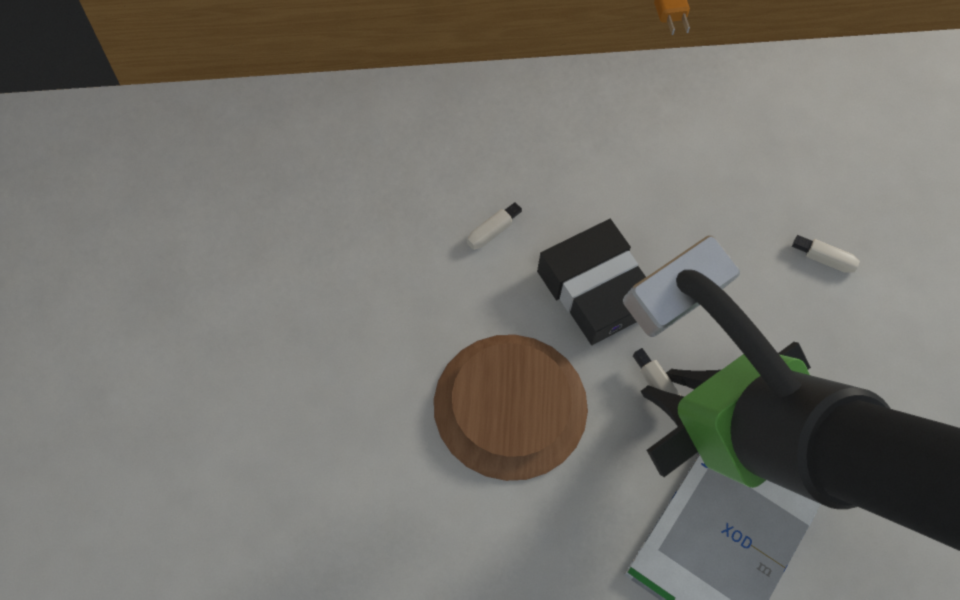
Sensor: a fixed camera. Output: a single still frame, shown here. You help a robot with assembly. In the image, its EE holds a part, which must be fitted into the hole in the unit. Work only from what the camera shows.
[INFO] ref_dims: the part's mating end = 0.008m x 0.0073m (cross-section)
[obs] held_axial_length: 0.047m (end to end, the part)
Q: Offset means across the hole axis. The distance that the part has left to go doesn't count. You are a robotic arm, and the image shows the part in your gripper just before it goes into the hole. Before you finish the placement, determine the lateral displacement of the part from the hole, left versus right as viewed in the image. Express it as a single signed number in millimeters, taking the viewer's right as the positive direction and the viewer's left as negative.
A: +3.6 mm

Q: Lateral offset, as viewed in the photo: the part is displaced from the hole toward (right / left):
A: Right
